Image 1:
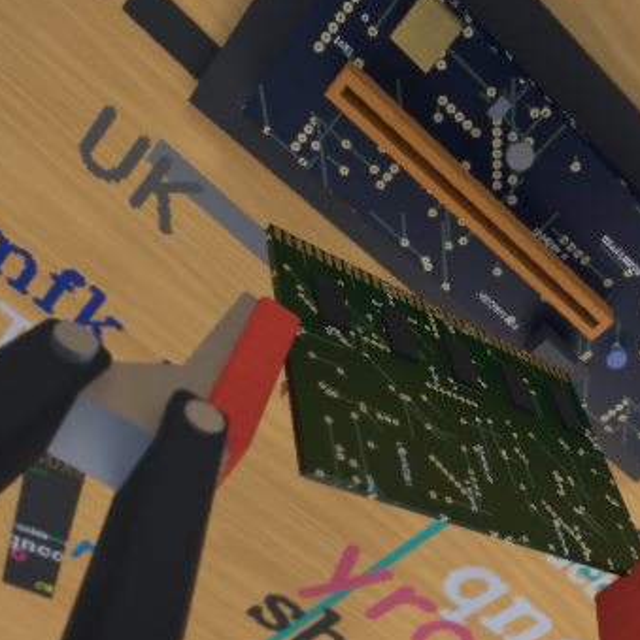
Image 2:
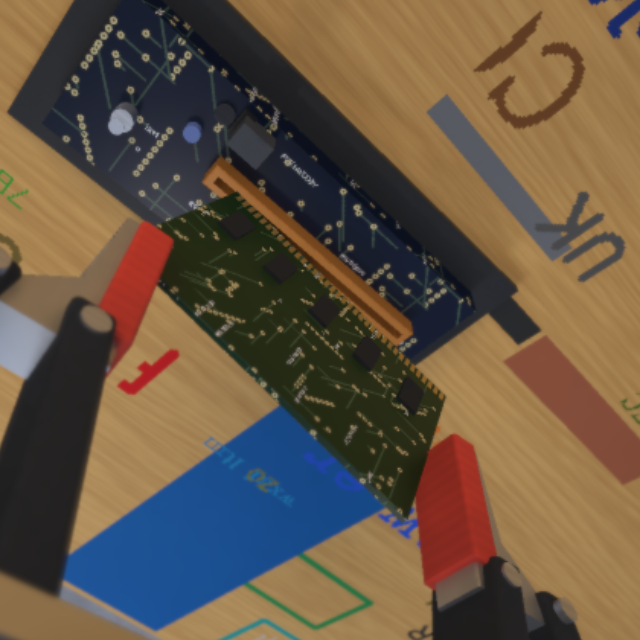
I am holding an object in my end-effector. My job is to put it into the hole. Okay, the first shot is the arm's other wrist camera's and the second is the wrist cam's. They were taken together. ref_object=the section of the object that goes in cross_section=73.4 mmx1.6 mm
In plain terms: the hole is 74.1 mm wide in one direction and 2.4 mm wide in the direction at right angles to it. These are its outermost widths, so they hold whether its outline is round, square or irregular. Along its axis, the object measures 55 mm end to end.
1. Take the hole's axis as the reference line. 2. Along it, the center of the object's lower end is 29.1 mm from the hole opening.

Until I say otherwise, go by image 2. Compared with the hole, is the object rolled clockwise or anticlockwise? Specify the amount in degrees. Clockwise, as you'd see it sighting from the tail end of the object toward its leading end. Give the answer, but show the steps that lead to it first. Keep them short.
Across its leading end, its midline runs from [240, 197] to [439, 393]
Matched to the hole, that would run from [246, 190] to [431, 399]
So it's rolled about 4° anticlockwise
Answer: anticlockwise, 4°
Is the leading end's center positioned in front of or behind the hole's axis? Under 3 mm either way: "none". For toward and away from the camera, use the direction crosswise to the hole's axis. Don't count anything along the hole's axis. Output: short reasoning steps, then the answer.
Image 2: leading end at [340, 296], hole at [314, 263]
Image 1: leading end at [435, 309], hole at [479, 217]
Let g be the gap along the axis, d the offset away from image 2's camera, and s the offset to the right in image 2
s ≈ 7.4 mm
In image 2 it looks 7.7 mm out along the axis: 0.49 g + 0.87 d - 0.03 s = 7.7
In image 1 it looks 17.3 mm out along the axis: 0.35 g - 0.93 d + 0.05 s = 17.3
Solving: g = 29.1 mm, d = -7.3 mm
Answer: in front
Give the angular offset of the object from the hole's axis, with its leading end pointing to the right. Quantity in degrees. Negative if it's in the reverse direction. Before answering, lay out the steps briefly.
Leading end at [340, 296]
50 mm back along its center line: [271, 374]
If it were straight, that would be at [339, 432]
The difference has a component of 69.8 px to the left
At about 5.22 px/mm, that's 69.8 / 5.22 = 13.4 mm
Its tail end leans asin(13.4 / 50) = 16° that way, so its leading end points to the right
Answer: 16
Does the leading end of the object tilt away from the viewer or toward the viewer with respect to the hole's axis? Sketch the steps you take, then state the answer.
Leading end at [340, 296]
50 mm back along its center line: [271, 374]
If it were straight, that would be at [339, 432]
The difference has a component of 44.7 px toward the viewer
At about 3.94 px/mm, that's 44.7 / 3.94 = 11.3 mm
Its tail end leans asin(11.3 / 50) = 13° that way, so its leading end points away from the viewer
Answer: away
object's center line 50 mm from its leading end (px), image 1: [501, 515]
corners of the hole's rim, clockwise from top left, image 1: [350, 87], [598, 320], [590, 327], [342, 97]
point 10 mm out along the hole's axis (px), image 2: [312, 281]
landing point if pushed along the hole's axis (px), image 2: [340, 242]
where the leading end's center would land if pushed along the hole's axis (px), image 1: [444, 249]
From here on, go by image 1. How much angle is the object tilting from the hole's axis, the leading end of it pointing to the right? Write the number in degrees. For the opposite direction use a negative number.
-17
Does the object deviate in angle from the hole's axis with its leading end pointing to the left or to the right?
left
